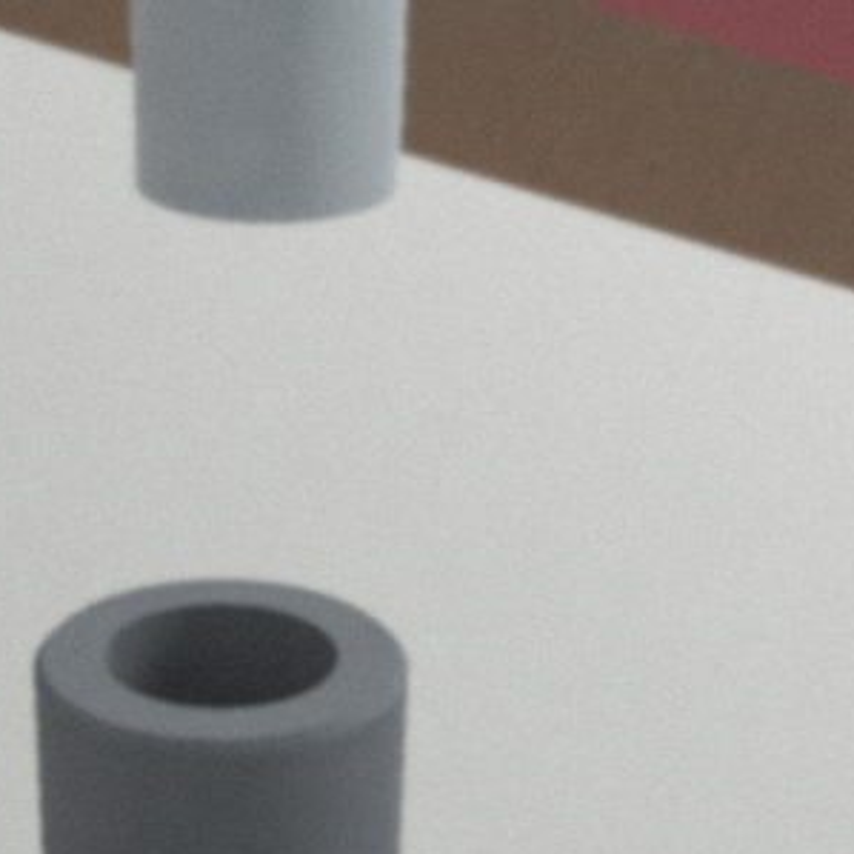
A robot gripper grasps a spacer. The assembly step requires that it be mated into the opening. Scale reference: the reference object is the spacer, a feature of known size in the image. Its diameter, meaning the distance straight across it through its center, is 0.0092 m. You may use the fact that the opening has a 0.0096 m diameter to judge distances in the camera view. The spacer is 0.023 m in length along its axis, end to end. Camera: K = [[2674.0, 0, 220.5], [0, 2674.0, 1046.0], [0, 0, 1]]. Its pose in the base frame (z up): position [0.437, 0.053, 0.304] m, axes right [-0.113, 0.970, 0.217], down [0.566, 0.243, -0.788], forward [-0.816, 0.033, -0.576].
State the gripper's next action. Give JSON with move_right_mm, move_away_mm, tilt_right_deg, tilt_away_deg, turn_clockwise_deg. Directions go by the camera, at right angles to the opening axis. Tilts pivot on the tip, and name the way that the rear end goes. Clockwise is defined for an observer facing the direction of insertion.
{"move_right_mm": -1.6, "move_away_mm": 3.8, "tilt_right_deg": 0, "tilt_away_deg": 0, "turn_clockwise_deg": 0}
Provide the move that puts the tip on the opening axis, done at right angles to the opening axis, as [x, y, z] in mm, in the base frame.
[-3.6, -2.0, -0.4]
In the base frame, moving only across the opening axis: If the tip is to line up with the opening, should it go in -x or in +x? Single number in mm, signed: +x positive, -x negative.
-4
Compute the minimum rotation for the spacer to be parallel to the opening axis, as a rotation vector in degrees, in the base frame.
[0, 0, 0]
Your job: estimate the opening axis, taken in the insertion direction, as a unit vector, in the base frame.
[0.00, 0.22, -0.98]
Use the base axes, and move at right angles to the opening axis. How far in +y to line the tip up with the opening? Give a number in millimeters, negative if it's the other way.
-2
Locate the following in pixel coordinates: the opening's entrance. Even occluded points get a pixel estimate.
(221, 654)
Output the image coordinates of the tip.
(266, 182)
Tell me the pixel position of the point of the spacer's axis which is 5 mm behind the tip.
(267, 33)
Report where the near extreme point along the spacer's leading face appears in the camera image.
(267, 224)
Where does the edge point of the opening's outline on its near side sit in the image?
(220, 709)
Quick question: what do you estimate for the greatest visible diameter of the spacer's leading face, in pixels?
262
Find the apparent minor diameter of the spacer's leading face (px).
80
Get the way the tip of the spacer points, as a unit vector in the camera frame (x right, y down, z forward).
[0.00, 0.82, 0.57]
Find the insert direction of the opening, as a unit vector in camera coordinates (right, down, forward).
[0.00, 0.82, 0.57]
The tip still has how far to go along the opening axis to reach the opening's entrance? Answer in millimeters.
20 mm
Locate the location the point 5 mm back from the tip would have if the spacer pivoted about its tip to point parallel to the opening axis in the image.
(267, 33)
